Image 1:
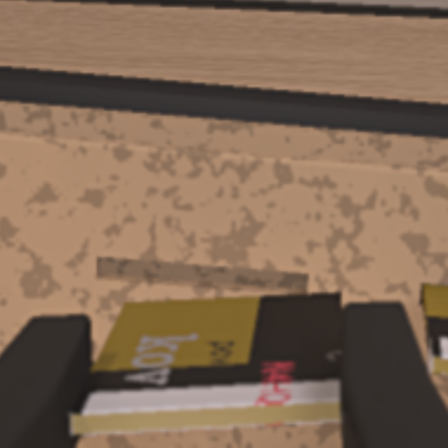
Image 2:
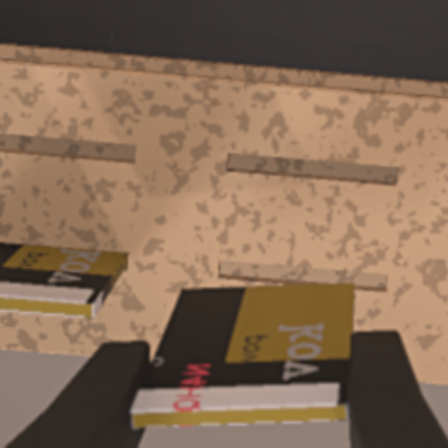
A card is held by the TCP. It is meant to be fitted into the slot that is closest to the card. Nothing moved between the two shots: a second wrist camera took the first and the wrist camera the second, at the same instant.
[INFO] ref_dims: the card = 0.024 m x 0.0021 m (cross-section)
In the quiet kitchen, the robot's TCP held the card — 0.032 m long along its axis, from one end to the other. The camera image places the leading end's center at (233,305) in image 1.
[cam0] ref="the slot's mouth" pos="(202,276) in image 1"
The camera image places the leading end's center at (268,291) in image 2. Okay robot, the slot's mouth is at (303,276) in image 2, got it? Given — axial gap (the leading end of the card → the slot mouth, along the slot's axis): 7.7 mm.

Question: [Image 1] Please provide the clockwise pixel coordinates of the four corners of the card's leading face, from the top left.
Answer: (124,301), (341,290), (342,309), (125,320)

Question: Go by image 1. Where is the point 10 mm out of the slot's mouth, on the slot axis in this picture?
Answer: (192,309)

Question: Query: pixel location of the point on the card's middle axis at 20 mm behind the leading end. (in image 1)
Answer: (218,369)

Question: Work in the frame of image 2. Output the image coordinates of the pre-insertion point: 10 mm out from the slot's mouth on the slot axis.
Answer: (298,301)

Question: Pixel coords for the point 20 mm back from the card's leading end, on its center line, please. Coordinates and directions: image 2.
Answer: (252,362)

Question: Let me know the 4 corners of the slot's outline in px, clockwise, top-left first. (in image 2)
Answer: (219,260), (388,274), (386,292), (217,278)

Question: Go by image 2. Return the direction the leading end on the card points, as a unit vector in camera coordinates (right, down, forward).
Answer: [0.00, -0.17, 0.99]

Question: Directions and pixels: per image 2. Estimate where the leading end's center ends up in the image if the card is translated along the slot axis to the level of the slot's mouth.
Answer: (273,273)

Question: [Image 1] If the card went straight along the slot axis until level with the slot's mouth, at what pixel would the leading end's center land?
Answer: (239,280)

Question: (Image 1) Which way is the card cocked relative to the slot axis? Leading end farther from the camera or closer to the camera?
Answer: Farther

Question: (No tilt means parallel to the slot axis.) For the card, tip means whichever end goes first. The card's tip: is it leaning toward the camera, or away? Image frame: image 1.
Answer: away

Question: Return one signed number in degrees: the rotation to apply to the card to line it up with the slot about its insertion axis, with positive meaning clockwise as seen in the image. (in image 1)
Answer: 7.3

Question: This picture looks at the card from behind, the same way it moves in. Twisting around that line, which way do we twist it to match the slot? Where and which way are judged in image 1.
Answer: Clockwise.

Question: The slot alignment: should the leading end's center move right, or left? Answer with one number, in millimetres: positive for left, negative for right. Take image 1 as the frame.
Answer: 4.3

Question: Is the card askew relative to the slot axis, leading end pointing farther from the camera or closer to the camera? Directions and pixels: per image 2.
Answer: Closer

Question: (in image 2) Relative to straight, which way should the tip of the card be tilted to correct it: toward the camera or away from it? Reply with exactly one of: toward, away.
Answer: away
